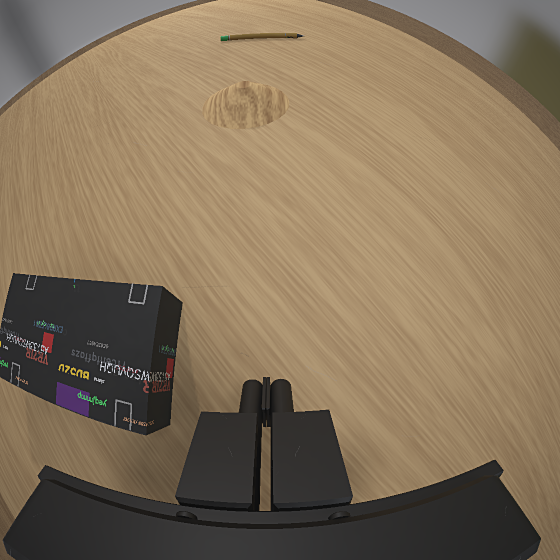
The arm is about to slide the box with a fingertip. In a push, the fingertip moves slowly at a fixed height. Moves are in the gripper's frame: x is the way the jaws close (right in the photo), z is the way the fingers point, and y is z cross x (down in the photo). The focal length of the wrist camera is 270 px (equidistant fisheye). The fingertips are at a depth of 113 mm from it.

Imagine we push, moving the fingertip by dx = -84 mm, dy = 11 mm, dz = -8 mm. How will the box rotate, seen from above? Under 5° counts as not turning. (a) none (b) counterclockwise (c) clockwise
c

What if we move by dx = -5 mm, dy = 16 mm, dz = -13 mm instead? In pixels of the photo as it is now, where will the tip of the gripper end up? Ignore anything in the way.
[256, 431]

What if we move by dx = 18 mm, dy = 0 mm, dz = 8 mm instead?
[306, 374]
